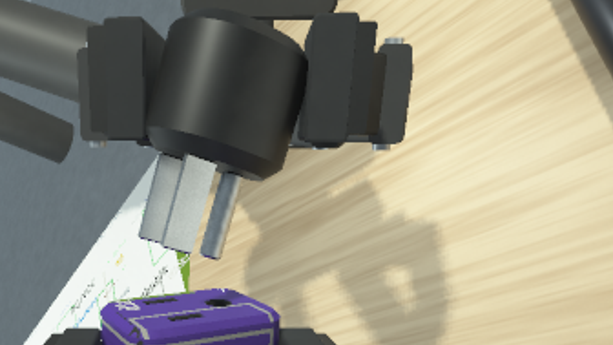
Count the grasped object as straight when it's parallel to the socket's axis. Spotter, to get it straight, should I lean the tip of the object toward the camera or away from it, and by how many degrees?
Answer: Away from the camera, 8.4°
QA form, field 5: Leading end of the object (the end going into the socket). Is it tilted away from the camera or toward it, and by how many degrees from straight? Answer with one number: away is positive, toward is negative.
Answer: -8.4°
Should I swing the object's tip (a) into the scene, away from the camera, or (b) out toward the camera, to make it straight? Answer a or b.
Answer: a
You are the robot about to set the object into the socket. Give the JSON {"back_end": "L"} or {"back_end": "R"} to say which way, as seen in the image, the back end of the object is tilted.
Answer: {"back_end": "R"}
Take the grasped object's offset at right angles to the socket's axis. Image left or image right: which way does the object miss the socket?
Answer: Image left
